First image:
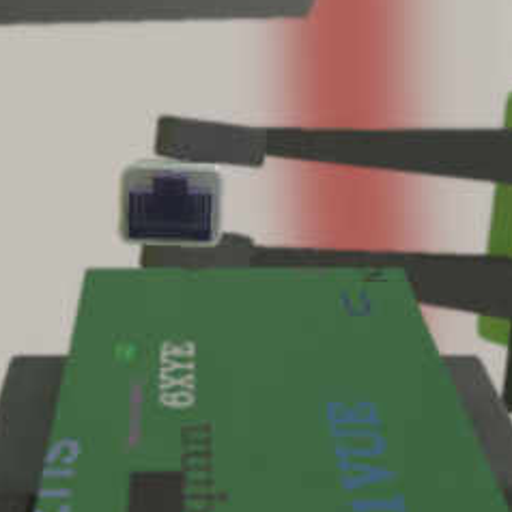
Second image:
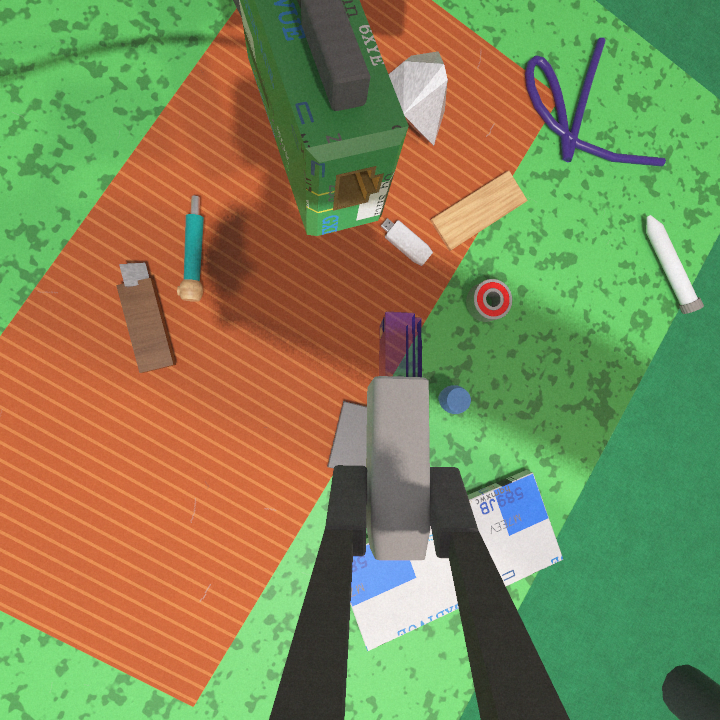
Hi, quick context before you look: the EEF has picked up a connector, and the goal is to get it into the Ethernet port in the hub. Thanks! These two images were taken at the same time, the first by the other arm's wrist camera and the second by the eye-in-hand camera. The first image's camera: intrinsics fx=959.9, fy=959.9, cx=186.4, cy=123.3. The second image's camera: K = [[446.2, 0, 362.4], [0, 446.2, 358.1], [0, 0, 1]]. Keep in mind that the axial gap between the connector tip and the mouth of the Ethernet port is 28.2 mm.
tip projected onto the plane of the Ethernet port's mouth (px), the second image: [358, 213]
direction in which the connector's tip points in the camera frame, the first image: [0.00, 0.00, -1.00]
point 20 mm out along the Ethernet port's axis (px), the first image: [253, 259]
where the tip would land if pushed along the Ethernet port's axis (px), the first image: [165, 323]
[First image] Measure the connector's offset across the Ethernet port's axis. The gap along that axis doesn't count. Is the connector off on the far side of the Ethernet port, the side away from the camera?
No
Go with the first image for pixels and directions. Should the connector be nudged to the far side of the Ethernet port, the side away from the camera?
Yes
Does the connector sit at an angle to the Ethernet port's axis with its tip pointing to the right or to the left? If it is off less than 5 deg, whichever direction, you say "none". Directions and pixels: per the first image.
none
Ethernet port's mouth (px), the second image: [353, 189]
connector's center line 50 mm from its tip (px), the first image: [173, 190]
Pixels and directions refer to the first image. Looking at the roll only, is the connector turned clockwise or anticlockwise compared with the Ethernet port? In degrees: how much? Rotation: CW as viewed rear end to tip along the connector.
anticlockwise, 2 deg
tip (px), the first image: [169, 216]
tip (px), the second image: [396, 319]
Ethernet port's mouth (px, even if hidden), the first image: [265, 342]
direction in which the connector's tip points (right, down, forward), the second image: [0.02, -0.98, 0.20]
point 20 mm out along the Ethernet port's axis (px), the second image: [382, 271]
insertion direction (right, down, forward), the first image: [0.00, 0.34, -0.94]
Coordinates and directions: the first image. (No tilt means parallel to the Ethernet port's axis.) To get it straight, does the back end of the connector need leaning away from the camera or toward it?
Toward the camera
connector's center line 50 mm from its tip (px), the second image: [396, 544]
